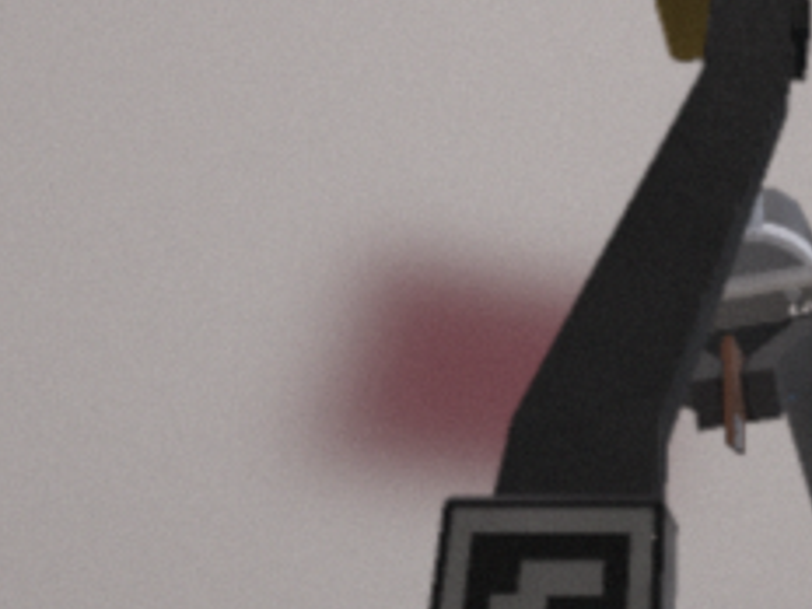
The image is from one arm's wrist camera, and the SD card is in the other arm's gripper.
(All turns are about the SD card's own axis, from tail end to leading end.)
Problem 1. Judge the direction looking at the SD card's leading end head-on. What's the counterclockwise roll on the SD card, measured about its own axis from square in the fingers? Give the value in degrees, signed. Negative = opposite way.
-6

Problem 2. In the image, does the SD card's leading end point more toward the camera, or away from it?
Toward
